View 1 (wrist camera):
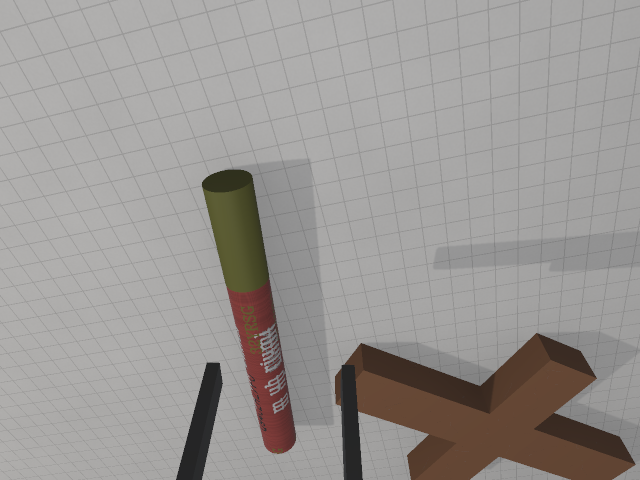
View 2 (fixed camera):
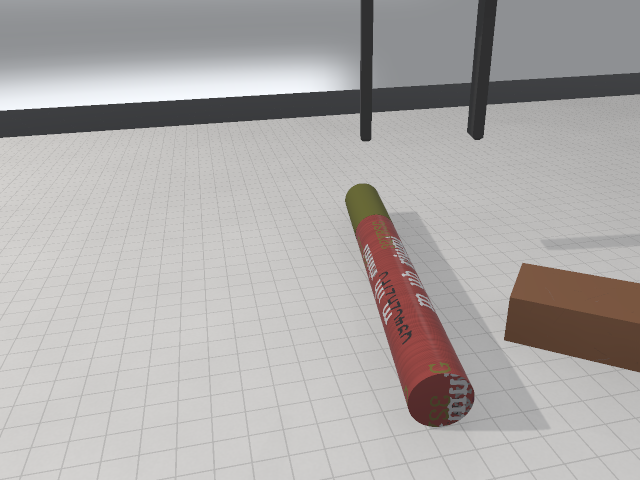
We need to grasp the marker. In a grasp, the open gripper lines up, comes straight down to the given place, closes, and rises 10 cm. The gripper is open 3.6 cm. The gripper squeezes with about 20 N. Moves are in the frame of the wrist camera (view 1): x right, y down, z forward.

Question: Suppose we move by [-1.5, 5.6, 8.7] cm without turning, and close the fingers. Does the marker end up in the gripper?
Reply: Yes.

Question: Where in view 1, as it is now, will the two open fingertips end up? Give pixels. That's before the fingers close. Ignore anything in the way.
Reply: [229, 434] and [303, 435]

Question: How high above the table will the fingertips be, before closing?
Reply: 0.7 cm

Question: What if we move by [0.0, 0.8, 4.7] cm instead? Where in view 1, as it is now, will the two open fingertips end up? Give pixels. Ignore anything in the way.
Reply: [246, 359] and [335, 360]

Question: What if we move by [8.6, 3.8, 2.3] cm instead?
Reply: [481, 459] and [583, 460]

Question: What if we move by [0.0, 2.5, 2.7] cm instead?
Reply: [238, 419] and [338, 421]

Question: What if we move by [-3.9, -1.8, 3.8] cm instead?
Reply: [141, 297] and [235, 299]

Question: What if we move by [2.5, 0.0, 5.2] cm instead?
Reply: [307, 335] and [394, 337]

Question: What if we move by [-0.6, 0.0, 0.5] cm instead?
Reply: [205, 365] and [320, 367]

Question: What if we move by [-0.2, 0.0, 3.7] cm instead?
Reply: [236, 343] and [330, 345]

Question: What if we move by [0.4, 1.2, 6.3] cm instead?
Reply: [260, 358] and [342, 359]
